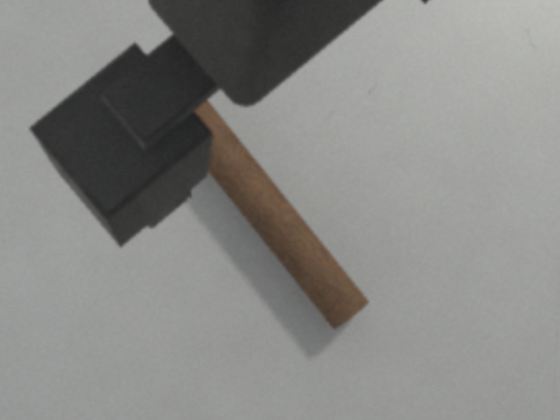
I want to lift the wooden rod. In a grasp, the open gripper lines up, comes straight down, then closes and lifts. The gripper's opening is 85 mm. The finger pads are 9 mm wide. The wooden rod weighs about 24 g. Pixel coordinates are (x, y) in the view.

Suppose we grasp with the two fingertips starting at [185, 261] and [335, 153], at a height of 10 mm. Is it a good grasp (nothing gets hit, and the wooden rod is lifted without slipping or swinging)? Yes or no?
Yes
